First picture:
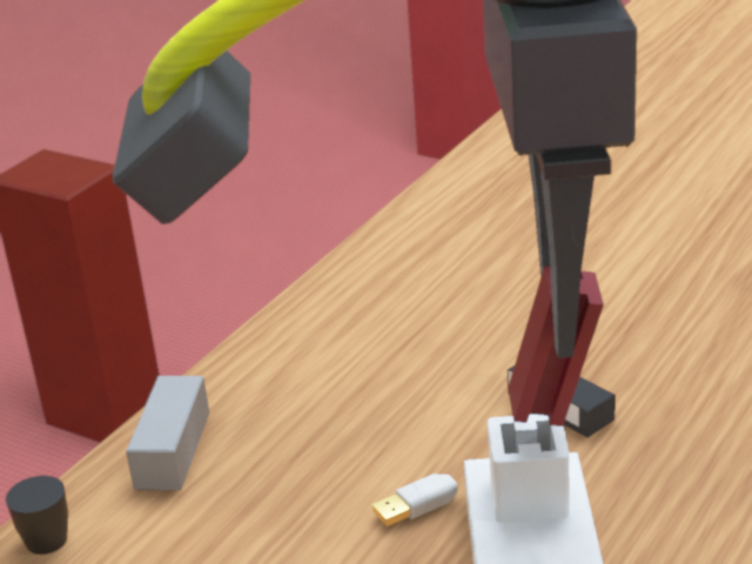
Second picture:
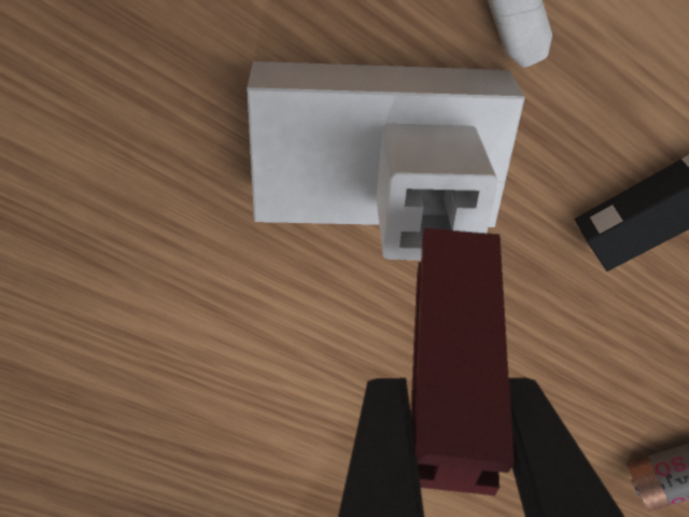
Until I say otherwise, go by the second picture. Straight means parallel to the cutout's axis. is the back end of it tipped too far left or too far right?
left
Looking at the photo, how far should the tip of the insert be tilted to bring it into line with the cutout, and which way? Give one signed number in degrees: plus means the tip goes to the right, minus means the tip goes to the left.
-11°
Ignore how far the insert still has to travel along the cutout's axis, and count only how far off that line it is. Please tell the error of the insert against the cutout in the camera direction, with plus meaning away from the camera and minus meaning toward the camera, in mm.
+4.8 mm
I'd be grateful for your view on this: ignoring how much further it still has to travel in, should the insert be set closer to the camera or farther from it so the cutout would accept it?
closer
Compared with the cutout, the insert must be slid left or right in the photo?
Left
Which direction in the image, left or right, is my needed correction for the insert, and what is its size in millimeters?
Left, 2.5 mm
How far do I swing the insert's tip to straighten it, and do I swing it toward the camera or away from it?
11°, away from the camera
